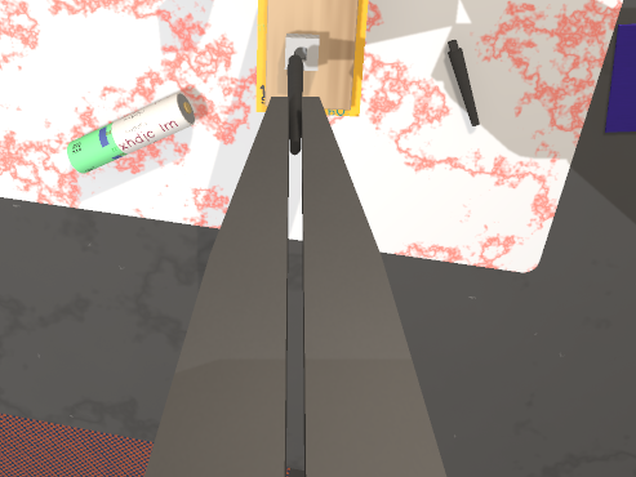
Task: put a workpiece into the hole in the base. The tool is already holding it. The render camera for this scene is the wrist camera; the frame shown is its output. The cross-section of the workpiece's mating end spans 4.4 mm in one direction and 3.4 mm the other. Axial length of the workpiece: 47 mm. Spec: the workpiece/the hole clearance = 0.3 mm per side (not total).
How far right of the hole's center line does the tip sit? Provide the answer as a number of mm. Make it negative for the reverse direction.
-1.9
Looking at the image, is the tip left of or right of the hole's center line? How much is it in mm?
1.9 mm left
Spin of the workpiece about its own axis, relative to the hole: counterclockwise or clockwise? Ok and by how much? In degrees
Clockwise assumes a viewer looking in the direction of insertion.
6° clockwise
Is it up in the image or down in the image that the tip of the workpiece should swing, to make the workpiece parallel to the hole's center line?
down
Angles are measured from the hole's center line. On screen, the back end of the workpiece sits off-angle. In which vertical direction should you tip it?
Up
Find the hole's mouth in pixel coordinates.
(301, 54)
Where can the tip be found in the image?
(295, 60)
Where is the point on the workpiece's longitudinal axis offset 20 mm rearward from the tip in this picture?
(295, 92)
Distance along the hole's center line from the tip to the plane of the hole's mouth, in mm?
Can't tell exactly from nearly end-on: roughly 0 to 19 mm. A side view would settle it.
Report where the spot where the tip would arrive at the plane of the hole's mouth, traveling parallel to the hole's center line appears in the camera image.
(295, 57)
